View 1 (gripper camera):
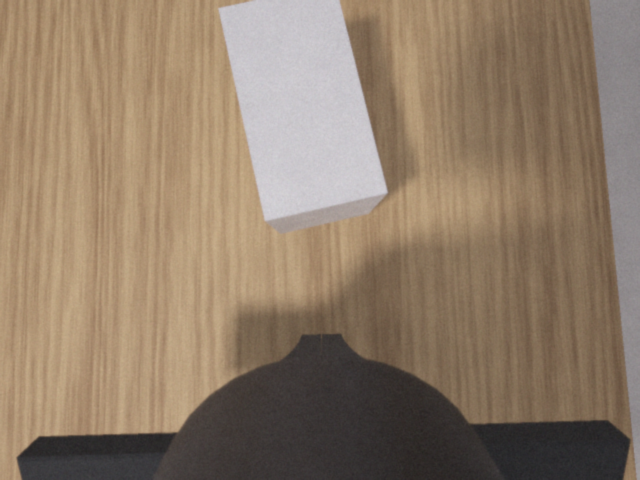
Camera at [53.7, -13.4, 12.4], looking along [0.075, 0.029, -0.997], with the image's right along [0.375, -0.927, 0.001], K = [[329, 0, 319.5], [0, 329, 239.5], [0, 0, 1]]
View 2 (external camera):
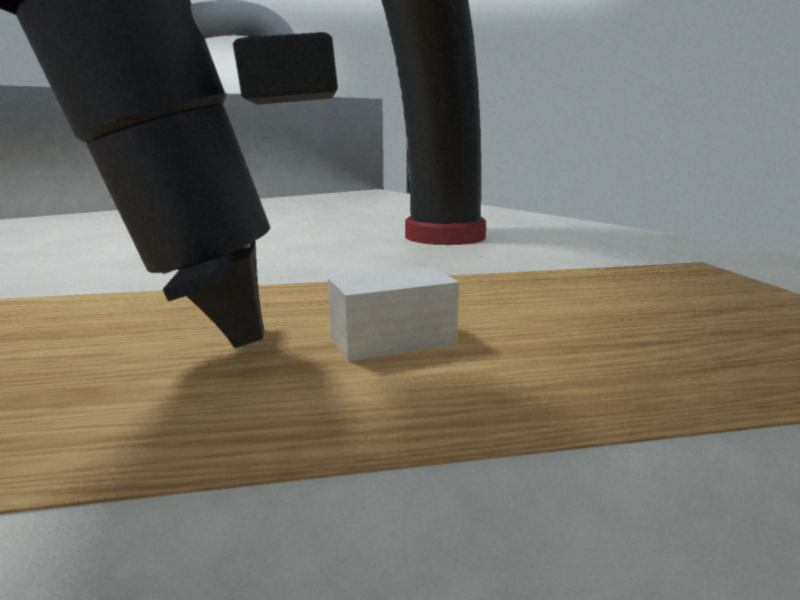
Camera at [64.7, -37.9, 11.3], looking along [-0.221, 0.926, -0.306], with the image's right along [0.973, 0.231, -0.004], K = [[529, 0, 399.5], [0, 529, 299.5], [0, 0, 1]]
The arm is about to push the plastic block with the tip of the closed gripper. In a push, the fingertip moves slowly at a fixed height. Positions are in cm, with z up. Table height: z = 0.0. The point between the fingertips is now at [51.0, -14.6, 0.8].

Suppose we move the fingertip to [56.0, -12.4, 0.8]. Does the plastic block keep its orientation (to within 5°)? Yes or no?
Yes

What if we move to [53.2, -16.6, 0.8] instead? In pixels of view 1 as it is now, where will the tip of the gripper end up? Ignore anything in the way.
[400, 317]

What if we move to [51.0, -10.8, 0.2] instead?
[225, 309]

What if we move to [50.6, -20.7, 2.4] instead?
[512, 460]
